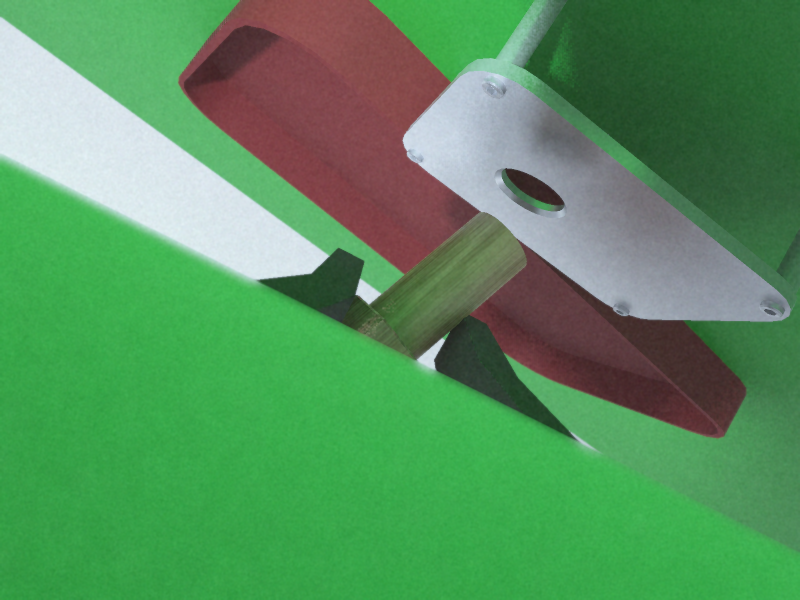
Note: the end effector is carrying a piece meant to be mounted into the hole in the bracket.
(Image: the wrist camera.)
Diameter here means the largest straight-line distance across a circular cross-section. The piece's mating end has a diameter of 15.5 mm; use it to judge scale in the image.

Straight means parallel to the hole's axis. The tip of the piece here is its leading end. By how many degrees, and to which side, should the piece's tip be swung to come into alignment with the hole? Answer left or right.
17 degrees, left
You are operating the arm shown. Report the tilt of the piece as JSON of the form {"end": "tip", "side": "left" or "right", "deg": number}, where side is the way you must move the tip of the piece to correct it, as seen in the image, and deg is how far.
{"end": "tip", "side": "left", "deg": 17}
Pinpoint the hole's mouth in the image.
(529, 193)
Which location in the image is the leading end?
(501, 240)
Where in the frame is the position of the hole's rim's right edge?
(560, 212)
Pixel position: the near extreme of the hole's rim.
(537, 181)
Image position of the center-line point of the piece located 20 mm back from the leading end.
(433, 298)
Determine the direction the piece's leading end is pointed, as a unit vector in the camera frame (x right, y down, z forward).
[0.76, -0.63, 0.16]
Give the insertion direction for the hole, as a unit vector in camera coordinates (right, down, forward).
[0.54, -0.83, 0.15]
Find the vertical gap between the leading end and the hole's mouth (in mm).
13 mm
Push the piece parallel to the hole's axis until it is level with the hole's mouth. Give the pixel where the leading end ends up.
(531, 192)
